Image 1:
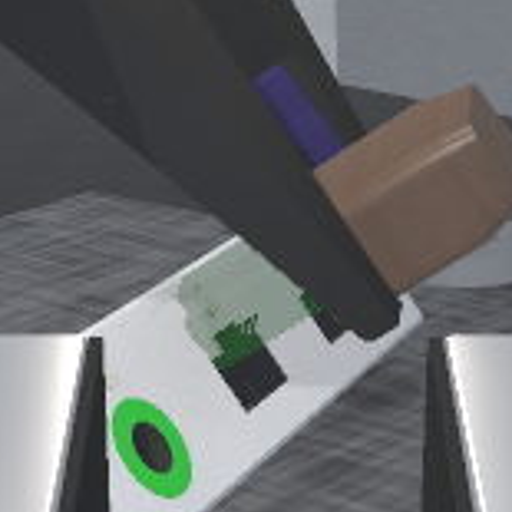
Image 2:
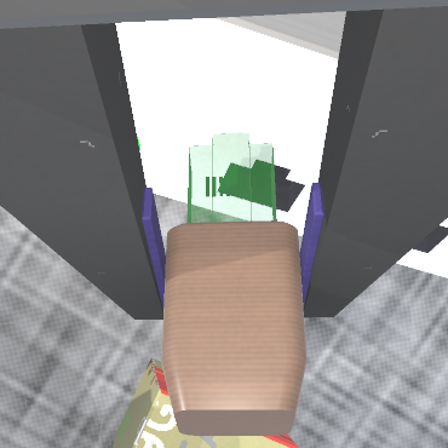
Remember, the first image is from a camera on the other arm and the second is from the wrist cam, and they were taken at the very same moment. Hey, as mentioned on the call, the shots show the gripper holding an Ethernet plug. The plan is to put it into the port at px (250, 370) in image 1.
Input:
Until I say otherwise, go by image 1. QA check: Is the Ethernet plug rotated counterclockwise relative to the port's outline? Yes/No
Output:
Yes
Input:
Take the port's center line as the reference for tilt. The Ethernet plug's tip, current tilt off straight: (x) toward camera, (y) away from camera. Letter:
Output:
x
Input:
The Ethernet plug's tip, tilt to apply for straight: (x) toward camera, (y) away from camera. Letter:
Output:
y
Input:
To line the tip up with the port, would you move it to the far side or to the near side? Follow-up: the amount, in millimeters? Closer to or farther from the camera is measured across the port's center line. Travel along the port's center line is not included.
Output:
7.1 mm to the far side
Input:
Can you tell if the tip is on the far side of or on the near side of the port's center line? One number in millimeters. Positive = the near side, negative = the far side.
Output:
7.1
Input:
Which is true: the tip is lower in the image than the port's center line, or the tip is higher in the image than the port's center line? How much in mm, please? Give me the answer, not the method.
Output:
7.0 mm higher
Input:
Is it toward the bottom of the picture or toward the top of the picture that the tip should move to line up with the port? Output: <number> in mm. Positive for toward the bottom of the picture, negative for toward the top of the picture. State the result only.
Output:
7.0
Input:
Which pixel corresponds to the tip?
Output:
(208, 324)
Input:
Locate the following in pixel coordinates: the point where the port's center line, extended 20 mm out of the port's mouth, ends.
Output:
(382, 286)
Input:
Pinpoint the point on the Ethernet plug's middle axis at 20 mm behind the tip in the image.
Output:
(353, 233)
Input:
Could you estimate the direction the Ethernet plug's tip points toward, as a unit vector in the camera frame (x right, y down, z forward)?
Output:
[-0.79, 0.49, 0.37]
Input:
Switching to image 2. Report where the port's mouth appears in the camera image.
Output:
(260, 188)
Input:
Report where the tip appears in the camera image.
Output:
(231, 158)
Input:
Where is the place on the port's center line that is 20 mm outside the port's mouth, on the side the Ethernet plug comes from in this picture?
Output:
(246, 296)
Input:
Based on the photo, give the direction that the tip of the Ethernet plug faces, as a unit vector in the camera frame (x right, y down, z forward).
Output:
[0.02, -0.90, 0.43]
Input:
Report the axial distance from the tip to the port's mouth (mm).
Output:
2.8
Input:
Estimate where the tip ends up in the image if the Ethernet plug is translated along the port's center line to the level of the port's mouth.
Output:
(233, 144)
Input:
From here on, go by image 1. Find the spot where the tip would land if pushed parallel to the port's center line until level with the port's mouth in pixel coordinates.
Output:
(190, 336)
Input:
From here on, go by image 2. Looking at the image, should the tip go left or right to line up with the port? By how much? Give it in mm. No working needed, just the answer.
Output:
5.0 mm right
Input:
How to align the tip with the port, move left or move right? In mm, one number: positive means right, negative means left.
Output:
5.0
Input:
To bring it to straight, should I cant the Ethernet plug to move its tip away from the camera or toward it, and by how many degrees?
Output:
Tip away from the camera, 3°
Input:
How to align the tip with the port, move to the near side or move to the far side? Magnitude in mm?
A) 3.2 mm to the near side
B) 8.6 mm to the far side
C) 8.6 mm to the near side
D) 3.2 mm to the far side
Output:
B
